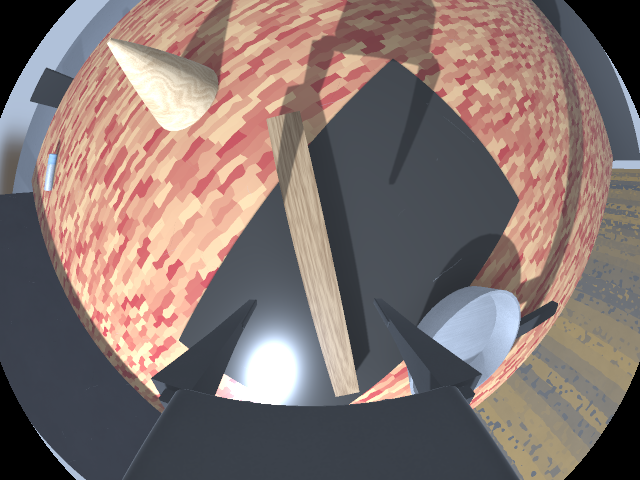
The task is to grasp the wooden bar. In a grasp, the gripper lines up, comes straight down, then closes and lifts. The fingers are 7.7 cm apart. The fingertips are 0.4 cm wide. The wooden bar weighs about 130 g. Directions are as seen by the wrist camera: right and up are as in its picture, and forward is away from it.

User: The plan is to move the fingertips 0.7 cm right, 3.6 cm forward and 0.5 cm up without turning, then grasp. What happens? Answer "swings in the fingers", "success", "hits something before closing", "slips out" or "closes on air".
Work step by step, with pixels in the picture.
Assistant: Open fingertips: [277, 284] and [371, 283]
Their height above the table: 2.6 cm
Way in: clear.
The fingers overlap it by 0.6 cm from their tips.
Width at the pads: 2.7 cm
Once gripped, the pads press on it about 10° from head-on.
Weight: about 130 g
Center of mass: [320, 278], 0.3 cm horizontally from the middle of where it's gripped
The pads can hold that.
Answer: success
